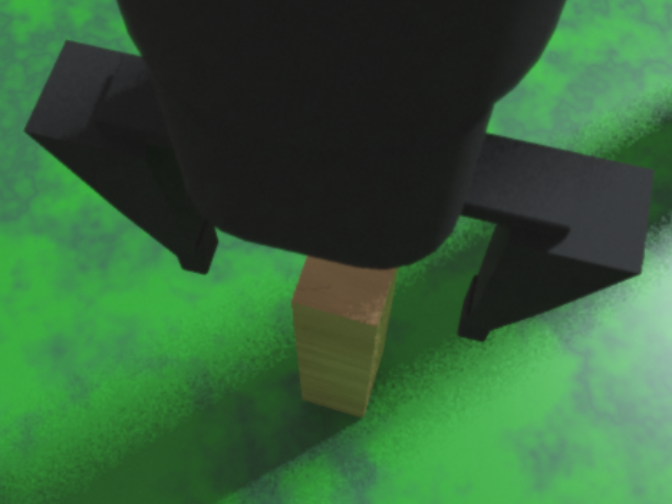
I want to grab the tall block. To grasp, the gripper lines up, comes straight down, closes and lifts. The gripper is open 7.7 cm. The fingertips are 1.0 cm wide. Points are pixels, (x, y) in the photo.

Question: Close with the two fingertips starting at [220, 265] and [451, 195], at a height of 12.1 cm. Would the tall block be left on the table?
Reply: Yes.
